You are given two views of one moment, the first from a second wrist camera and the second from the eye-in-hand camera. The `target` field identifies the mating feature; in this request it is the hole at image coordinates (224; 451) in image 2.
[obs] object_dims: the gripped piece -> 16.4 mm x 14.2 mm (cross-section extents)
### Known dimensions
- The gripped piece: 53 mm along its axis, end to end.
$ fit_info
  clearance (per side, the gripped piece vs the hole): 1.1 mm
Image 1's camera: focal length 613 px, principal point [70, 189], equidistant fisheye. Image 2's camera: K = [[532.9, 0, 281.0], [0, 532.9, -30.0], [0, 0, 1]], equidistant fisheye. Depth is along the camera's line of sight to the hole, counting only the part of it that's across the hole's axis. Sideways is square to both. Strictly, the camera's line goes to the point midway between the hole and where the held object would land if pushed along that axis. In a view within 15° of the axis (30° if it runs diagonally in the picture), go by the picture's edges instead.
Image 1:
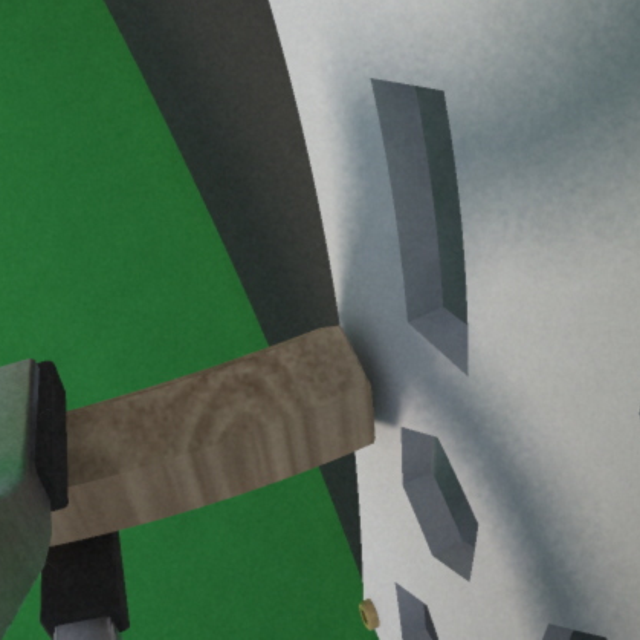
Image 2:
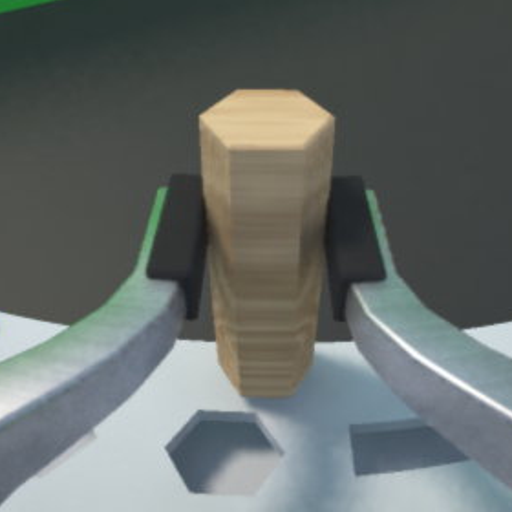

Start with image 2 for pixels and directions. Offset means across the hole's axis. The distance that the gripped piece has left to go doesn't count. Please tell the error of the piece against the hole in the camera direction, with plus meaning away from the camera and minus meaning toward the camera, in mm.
+16.5 mm
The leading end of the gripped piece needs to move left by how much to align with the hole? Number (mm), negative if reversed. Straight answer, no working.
7.5
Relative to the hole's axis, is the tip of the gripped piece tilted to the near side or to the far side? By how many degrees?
0 deg
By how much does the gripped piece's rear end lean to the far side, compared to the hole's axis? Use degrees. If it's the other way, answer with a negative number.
0
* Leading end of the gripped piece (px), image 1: [349, 382]
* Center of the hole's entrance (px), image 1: [435, 502]
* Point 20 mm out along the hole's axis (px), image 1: [254, 577]
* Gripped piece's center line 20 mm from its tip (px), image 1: [188, 440]
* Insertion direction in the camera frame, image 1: [0.95, -0.31, -0.05]
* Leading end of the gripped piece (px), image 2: [265, 366]
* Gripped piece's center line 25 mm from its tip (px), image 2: [265, 276]
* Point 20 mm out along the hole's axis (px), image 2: [216, 396]
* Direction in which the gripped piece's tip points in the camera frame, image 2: [-0.02, 0.97, 0.24]
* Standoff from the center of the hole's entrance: 2.2 mm
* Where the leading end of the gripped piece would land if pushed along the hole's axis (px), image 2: [265, 372]
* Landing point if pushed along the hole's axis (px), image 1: [366, 375]
